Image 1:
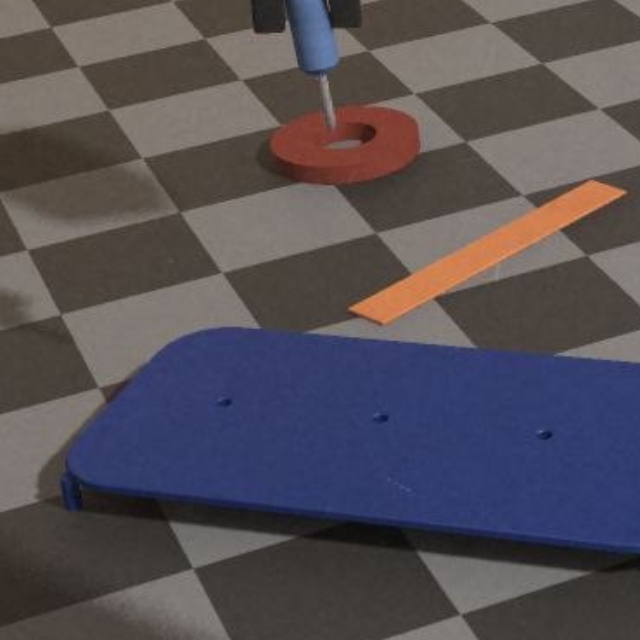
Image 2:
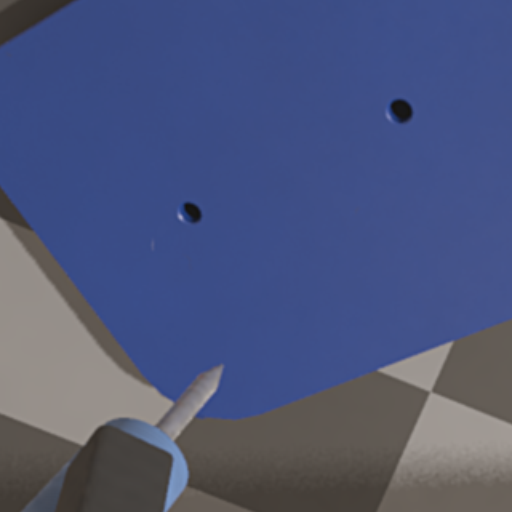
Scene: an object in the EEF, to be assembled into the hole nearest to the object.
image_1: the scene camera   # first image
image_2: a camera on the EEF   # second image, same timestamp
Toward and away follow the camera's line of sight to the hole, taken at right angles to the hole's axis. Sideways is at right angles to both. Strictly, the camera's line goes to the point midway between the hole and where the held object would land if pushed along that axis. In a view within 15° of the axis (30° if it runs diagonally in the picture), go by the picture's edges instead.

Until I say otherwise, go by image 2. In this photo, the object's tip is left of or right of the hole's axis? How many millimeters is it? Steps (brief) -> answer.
Tip at (221, 365), hole at (399, 111)
Gap along the axis ≈ 87.4 mm
Pushed straight in, it lands at (375, 111)
Its miss has a component of 21.1 px left
Scale that way ≈ 5.57 px/mm
Offset = 21.1 / 5.57 = 3.8 mm
=> Left, 3.8 mm

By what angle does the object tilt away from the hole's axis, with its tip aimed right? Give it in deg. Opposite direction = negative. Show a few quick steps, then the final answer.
Tip at (221, 365)
10 mm back along its center line: (183, 410)
If it were straight, that would be at (193, 412)
The difference has a component of 9.7 px left
At about 8.97 px/mm, that's 9.7 / 8.97 = 1.1 mm
Its rear end leans asin(1.1 / 10) = 6° that way, so its tip points right
=> 6

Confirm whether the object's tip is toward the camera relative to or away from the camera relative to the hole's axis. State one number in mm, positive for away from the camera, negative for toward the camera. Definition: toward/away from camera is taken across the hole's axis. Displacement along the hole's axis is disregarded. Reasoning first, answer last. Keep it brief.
Image 2: tip at (221, 365), hole at (399, 111)
Image 1: tip at (333, 133), hole at (379, 418)
Let g be the gap along the axis, d the offset away from image 2's camera, and s the offset to the right in image 2
s ≈ -3.8 mm
In image 2 it looks 36.4 mm out along the axis: 0.39 g + 0.92 d + 0.02 s = 36.4
In image 1 it looks 77.2 mm out along the axis: 0.86 g - 0.05 d - 0.5 s = 77.2
Solving: g = 87.7 mm, d = 2.5 mm
=> 2.5
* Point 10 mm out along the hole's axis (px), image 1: (376, 387)
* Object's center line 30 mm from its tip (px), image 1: (311, 27)
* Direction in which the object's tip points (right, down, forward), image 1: [0.16, 0.93, 0.32]
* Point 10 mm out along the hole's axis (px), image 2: (388, 132)
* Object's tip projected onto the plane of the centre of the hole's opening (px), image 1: (369, 413)
